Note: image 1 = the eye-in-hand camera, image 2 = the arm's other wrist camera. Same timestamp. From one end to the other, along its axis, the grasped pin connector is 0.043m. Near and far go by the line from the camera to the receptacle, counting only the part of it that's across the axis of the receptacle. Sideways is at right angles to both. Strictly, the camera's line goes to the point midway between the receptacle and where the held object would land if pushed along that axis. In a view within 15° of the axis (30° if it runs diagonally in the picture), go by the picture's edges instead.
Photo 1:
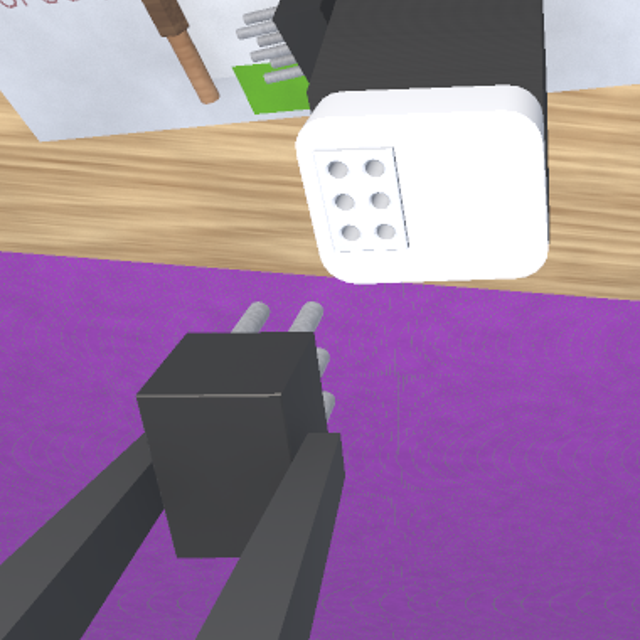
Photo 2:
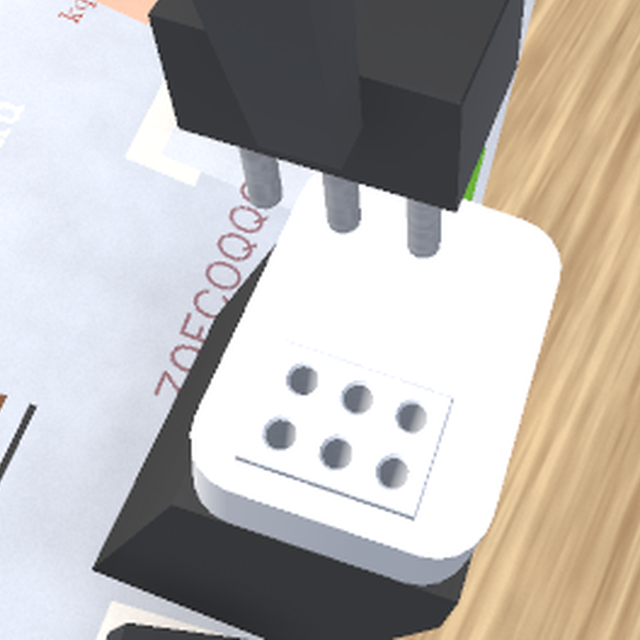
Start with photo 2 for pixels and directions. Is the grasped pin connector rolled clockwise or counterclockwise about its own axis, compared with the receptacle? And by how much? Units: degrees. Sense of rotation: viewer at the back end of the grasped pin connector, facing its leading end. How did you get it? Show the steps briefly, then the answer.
Across its leading end, its midline runs from (273, 159) to (449, 213)
Matched to the receptacle, that would run from (272, 162) to (450, 210)
So it's rolled about 2° clockwise
Answer: Clockwise, 2°
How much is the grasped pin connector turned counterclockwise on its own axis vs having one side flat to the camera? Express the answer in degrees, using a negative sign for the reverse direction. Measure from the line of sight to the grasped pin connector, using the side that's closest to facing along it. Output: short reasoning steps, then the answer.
Across its leading end, its midline runs from (273, 159) to (449, 213)
Square to the camera, that would run from (264, 193) to (454, 178)
So it's rolled about 25° clockwise
Answer: -25
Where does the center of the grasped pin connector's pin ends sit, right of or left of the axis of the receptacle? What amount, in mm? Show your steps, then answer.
Leading end at (360, 186), receptacle at (348, 425)
Gap along the axis ≈ 87.7 mm
Pushed straight in, it lands at (321, 400)
Its miss has a component of 32.2 px left
Scale that way ≈ 4.9 px/mm
Offset = 32.2 / 4.9 = 6.6 mm
Answer: Left, 6.6 mm
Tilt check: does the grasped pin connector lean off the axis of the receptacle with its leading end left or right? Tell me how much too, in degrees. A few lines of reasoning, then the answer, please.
Leading end at (360, 186)
10 mm back along its center line: (357, 145)
If it were straight, that would be at (367, 149)
The difference has a component of 10.0 px left
At about 7.3 px/mm, that's 10.0 / 7.3 = 1.4 mm
Its back end leans asin(1.4 / 10) = 8° that way, so its leading end points right
Answer: Right, 8°
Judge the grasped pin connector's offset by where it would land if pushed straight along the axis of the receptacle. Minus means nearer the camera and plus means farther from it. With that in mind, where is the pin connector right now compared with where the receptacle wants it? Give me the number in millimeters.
+4.0 mm
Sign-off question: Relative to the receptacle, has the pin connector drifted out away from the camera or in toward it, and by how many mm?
Out away from the camera, 4.0 mm
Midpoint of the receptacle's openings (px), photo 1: (362, 203)
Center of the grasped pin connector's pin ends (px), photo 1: (293, 356)
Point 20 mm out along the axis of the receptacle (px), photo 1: (349, 233)
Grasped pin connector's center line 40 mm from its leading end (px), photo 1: (231, 471)
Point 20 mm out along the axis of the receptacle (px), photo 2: (357, 389)
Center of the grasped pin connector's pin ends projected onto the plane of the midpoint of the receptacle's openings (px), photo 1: (367, 183)
